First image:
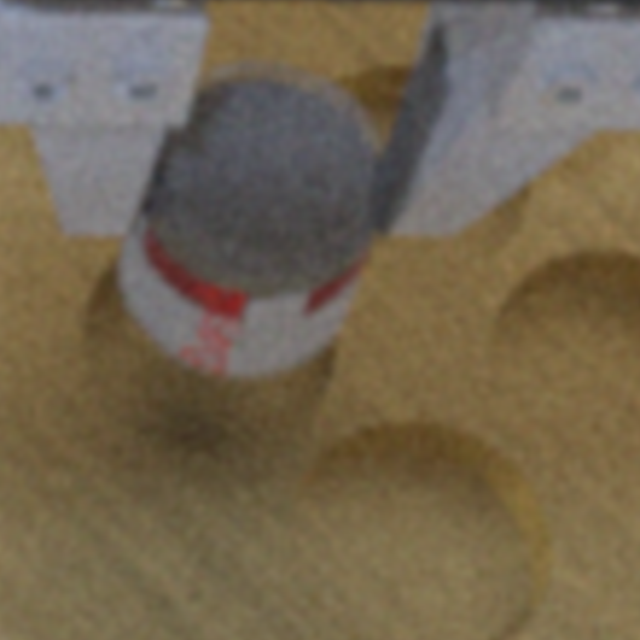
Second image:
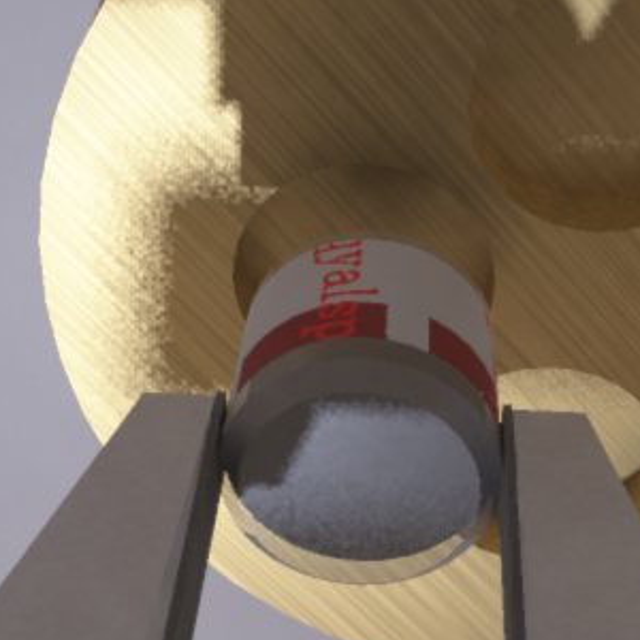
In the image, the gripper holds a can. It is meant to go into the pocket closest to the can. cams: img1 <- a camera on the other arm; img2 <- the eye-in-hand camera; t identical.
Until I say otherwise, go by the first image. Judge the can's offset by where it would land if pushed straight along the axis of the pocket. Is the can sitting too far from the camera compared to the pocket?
Yes
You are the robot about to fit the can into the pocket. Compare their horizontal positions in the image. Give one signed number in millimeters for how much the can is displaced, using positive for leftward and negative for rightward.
-1.0 mm
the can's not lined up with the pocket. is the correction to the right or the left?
to the left
